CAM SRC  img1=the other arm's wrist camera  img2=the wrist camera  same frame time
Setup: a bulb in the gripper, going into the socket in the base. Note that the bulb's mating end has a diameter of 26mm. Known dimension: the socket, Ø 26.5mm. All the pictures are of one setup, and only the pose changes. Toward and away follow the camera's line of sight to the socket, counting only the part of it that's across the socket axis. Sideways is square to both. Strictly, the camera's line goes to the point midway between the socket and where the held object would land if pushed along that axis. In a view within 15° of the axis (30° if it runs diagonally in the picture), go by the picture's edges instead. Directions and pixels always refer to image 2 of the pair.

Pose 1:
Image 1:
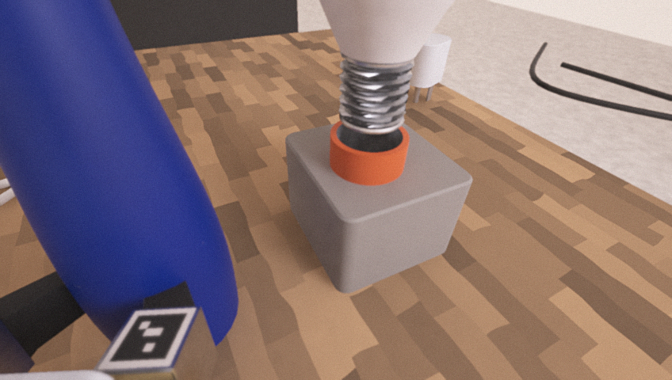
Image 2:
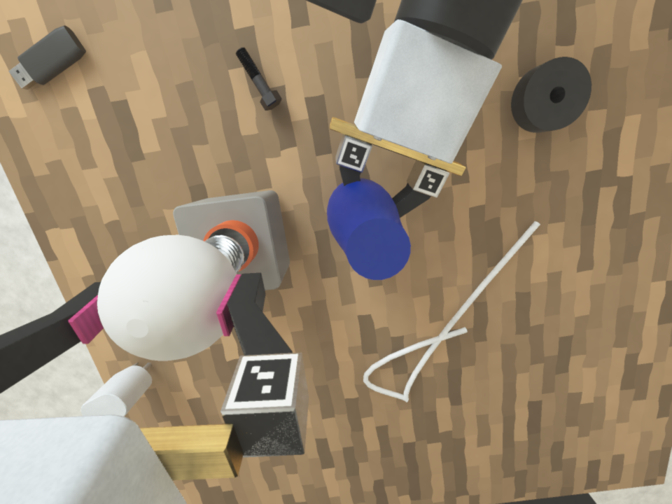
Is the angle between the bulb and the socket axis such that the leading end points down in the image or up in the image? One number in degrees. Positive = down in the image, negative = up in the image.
0
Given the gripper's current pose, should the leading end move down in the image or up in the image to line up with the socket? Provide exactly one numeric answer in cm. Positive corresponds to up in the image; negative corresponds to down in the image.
0.2
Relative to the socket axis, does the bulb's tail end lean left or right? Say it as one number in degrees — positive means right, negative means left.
0
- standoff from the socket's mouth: 0.5 cm

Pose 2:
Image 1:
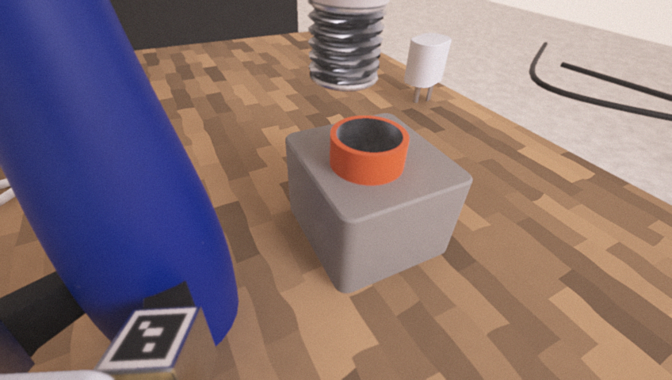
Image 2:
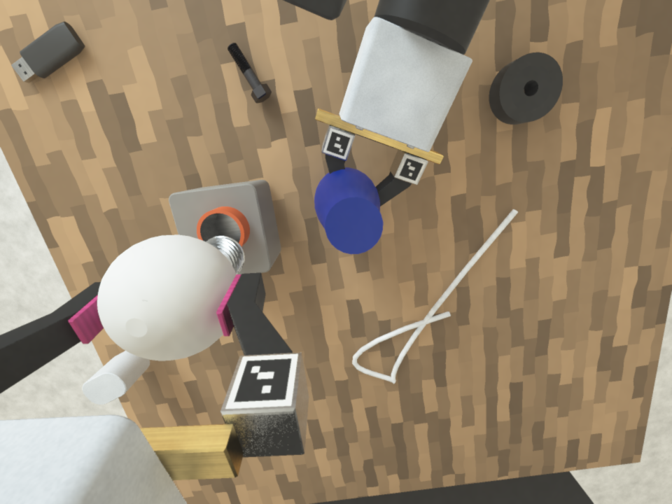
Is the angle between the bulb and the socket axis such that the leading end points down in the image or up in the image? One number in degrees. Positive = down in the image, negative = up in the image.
1
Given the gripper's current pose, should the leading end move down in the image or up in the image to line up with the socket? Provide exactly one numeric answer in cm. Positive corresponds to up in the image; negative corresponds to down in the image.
0.9
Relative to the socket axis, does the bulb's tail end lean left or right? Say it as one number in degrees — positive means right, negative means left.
-1
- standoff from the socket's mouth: 2.0 cm

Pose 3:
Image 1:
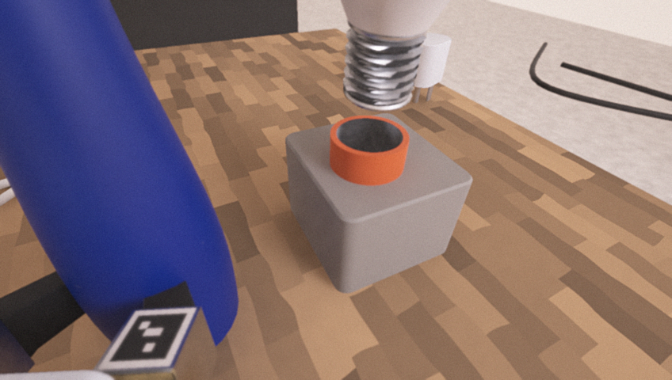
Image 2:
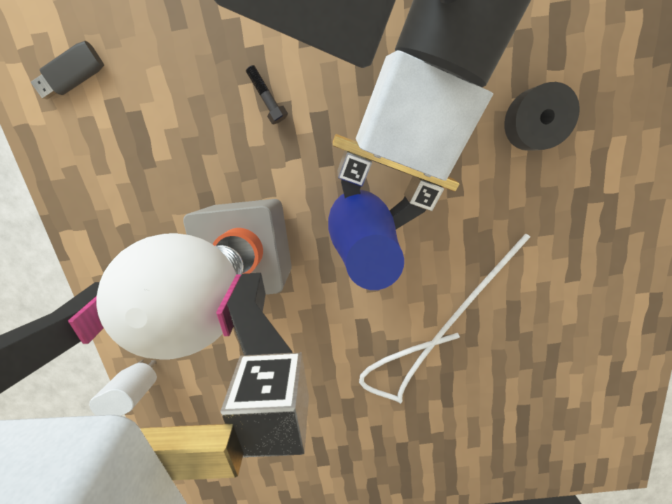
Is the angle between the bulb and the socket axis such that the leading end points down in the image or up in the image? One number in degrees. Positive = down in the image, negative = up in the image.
7
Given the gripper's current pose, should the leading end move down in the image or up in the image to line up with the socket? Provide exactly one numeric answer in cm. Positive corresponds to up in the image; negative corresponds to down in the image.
0.2
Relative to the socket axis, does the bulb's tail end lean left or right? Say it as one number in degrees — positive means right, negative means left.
1
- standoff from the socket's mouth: 1.6 cm

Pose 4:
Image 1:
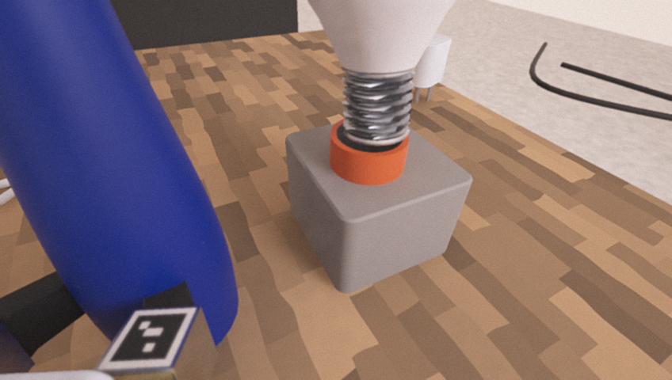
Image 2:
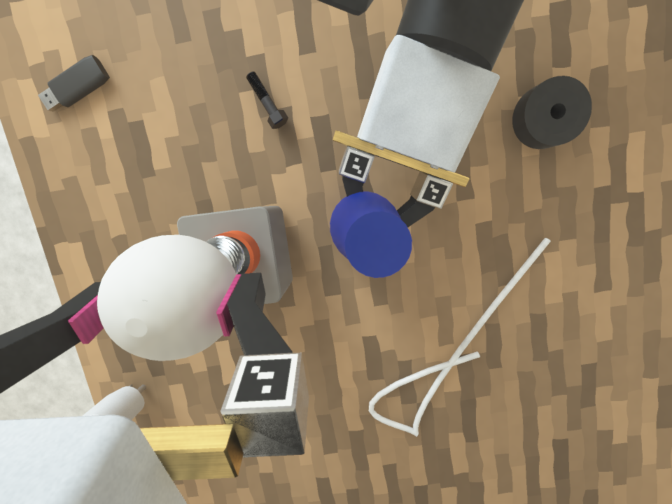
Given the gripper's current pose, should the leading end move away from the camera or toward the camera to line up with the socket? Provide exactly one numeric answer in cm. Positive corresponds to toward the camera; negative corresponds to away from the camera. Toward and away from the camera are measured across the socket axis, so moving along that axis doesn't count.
0.1
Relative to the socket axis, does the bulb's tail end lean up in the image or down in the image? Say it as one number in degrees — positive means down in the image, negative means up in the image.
7
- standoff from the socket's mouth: 0.2 cm

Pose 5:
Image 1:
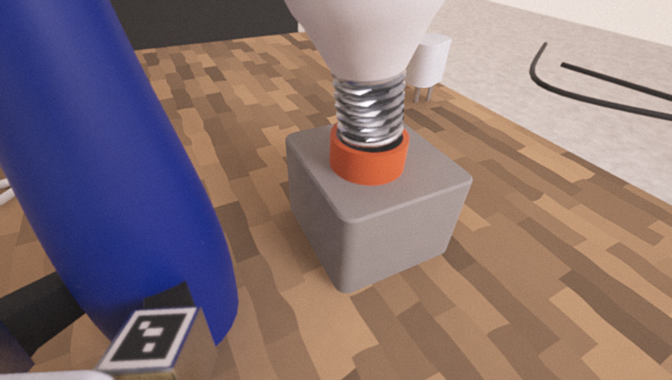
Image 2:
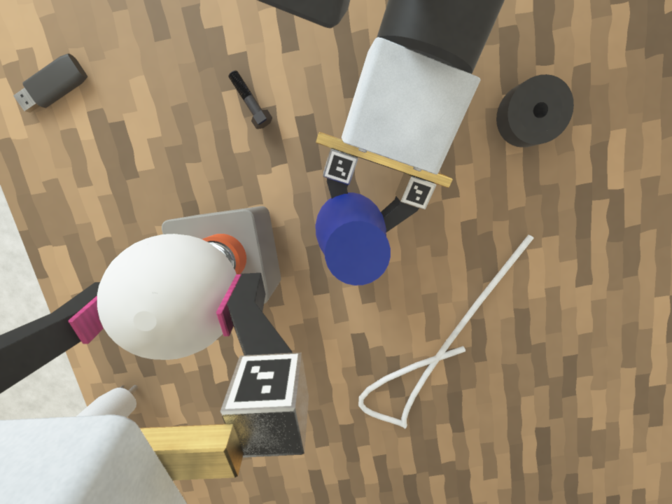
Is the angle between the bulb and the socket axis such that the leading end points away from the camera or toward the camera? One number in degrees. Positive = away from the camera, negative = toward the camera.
7
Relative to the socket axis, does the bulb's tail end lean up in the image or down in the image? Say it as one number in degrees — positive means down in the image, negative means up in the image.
4
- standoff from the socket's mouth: 0.2 cm
